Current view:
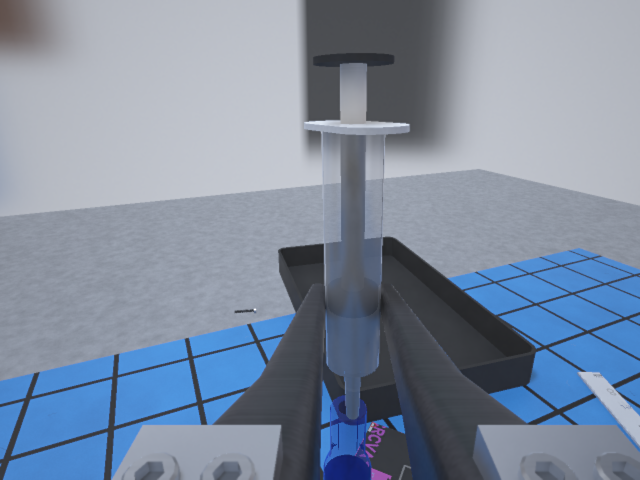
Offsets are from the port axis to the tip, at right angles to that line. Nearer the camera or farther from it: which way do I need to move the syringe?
Farther from it.
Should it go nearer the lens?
No
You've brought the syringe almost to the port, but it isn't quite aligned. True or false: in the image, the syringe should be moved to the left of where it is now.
True
